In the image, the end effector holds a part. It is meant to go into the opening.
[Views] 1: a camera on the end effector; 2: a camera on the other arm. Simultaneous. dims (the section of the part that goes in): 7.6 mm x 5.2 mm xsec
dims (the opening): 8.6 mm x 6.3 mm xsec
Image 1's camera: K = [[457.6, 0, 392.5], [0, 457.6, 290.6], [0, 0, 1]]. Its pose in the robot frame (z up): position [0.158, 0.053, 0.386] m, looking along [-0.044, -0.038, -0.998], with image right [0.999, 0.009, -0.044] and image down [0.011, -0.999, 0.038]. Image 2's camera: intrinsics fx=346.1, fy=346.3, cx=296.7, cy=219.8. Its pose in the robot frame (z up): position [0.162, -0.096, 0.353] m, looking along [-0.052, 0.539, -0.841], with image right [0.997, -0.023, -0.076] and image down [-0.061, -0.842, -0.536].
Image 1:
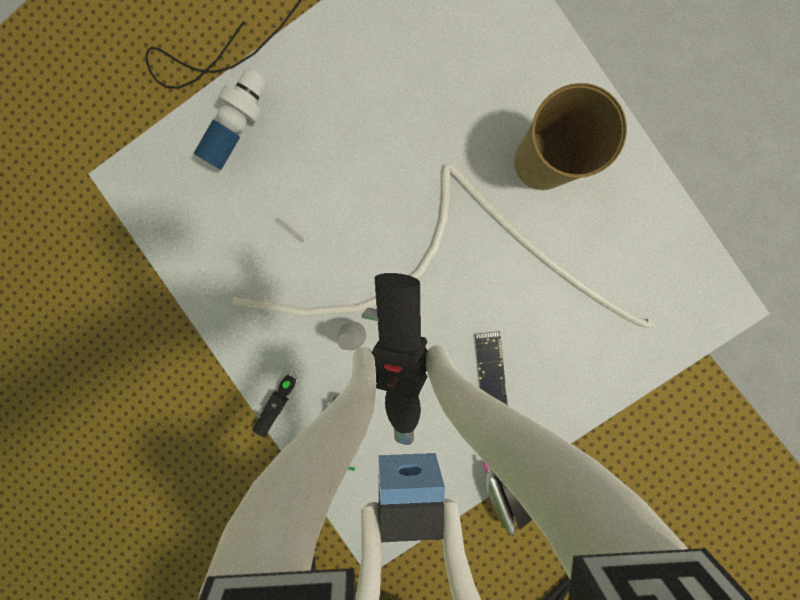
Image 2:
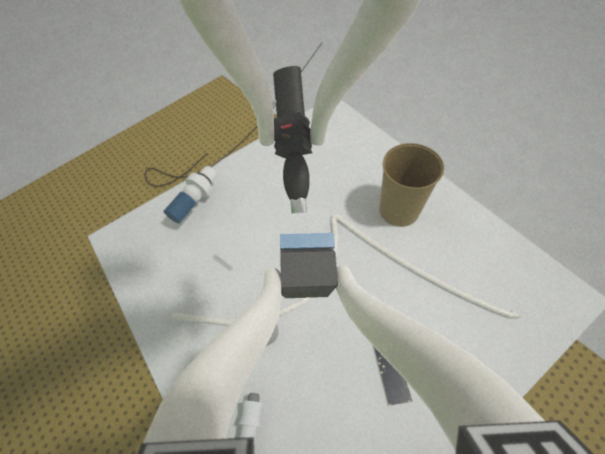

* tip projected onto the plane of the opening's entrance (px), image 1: (403, 470)
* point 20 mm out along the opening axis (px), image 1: (410, 421)
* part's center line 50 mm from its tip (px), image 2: (289, 106)
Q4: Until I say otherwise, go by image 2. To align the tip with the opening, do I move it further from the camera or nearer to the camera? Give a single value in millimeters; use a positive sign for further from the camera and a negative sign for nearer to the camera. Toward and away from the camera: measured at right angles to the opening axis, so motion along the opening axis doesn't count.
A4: 0.3
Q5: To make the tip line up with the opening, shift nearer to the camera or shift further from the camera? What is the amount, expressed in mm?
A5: further, 0.3 mm
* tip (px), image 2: (299, 212)
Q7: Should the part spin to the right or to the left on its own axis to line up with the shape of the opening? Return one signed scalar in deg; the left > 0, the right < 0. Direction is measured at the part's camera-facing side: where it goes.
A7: -26
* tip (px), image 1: (404, 438)
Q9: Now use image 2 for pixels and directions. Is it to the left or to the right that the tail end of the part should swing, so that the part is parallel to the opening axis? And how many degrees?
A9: right, 2 degrees
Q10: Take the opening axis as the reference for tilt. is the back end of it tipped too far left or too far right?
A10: left
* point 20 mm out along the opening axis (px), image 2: (303, 199)
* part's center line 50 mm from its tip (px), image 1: (399, 327)
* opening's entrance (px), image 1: (409, 470)
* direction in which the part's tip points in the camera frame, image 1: [0.04, 0.85, 0.52]
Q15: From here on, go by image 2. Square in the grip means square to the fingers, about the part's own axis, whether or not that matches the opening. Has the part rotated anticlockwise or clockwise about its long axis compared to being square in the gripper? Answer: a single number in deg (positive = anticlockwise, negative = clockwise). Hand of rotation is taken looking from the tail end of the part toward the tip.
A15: -26
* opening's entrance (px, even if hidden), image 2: (305, 240)
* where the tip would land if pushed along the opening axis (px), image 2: (300, 240)
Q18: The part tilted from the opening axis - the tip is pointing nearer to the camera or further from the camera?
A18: further
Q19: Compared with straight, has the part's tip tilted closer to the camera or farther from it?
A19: Farther from the camera.
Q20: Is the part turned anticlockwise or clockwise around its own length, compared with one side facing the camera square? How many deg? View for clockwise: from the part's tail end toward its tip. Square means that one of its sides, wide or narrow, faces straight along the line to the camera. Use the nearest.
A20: Hard to tell from this view: probably between 38 degrees clockwise and 9 degrees clockwise. I'd look again from closer, or from another side.
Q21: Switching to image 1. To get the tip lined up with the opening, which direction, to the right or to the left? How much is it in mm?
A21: right, 2.2 mm
